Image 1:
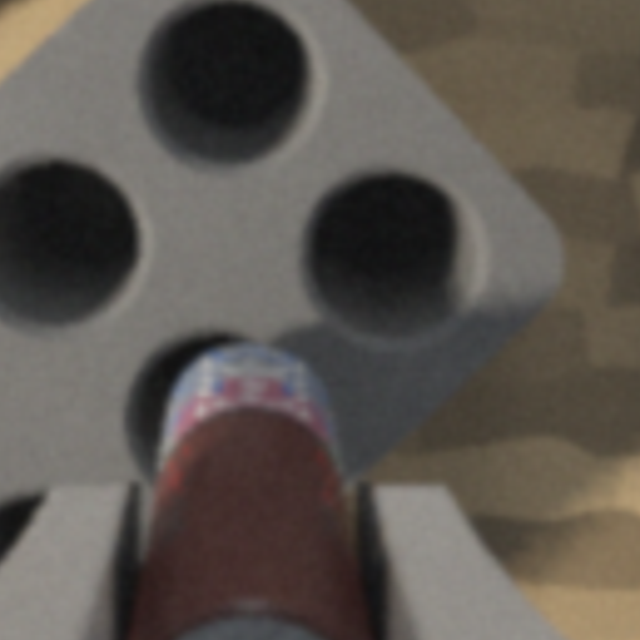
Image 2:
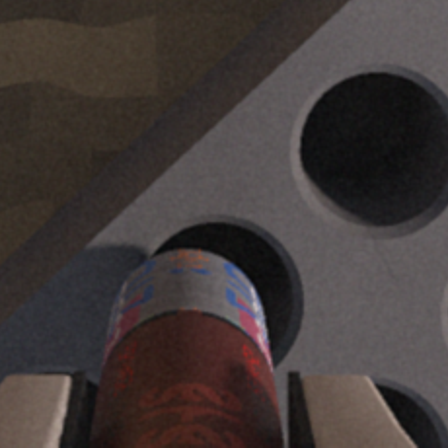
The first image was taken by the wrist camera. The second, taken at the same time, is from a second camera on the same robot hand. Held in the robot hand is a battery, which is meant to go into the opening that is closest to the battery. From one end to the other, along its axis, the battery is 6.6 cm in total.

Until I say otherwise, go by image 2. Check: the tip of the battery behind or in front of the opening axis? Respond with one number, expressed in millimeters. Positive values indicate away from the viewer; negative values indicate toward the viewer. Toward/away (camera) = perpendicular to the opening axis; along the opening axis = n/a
+1
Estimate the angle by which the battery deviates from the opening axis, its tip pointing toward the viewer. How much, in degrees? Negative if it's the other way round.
0
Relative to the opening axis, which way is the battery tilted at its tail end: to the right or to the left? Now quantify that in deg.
0°
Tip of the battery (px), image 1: (250, 425)
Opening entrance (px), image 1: (219, 419)
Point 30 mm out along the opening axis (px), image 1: (212, 523)
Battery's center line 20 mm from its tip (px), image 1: (250, 492)
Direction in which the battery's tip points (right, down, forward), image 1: [0.00, 0.00, 1.00]
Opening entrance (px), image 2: (215, 302)
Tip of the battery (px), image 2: (186, 325)
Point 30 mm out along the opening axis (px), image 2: (221, 396)
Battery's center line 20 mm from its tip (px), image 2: (186, 388)
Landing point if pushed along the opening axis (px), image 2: (186, 311)
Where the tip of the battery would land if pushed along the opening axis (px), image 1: (250, 410)
